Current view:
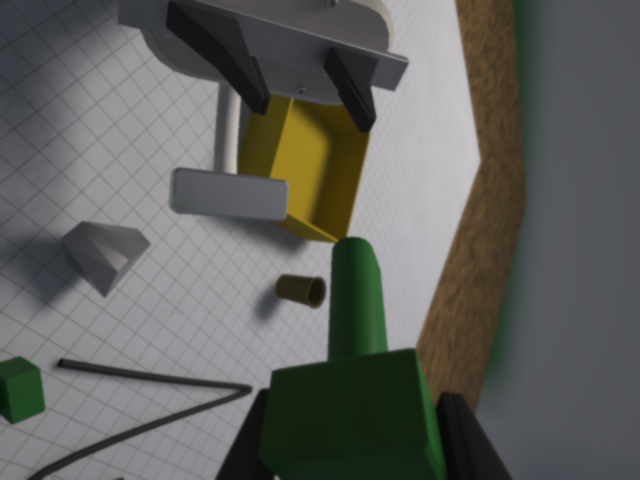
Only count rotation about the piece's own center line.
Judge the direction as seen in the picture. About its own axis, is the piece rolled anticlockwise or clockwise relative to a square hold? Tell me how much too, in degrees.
Anticlockwise, 19°
